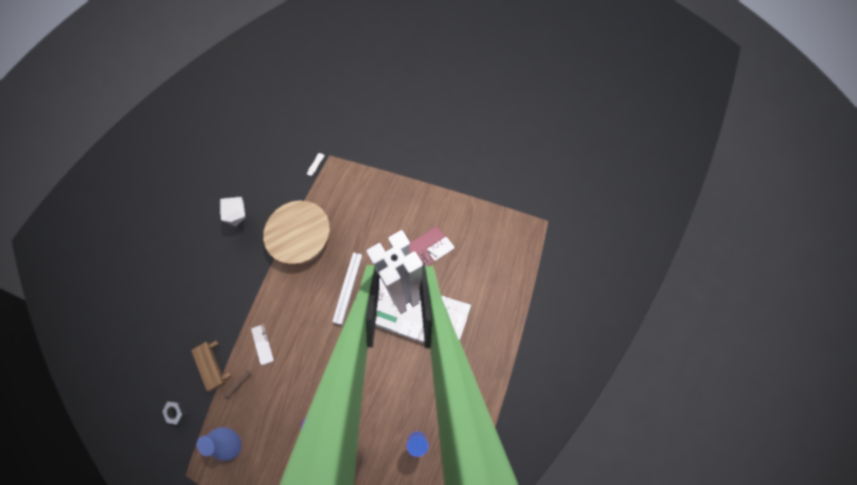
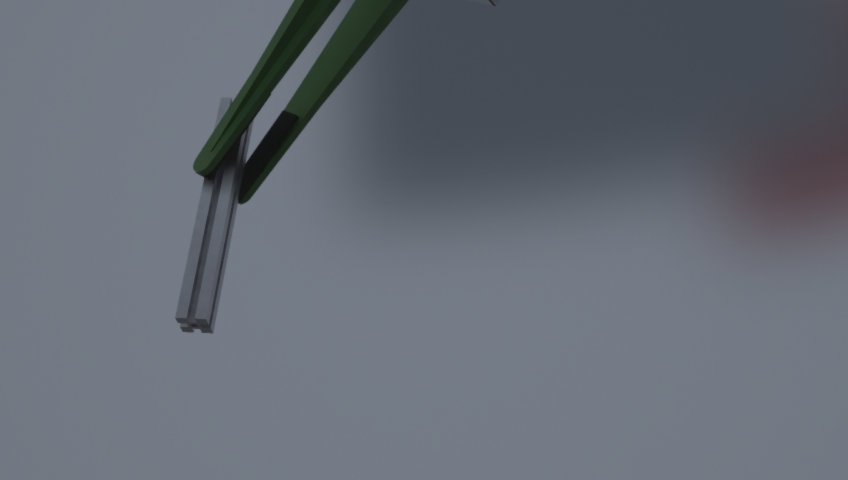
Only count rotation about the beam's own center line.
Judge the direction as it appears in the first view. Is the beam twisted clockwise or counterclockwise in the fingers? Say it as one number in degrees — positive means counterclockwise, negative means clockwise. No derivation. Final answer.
31
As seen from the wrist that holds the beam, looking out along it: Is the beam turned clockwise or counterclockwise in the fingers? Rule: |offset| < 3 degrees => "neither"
Counterclockwise
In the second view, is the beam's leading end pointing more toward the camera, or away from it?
Toward
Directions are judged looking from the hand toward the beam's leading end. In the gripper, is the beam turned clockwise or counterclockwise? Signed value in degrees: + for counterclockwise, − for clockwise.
31
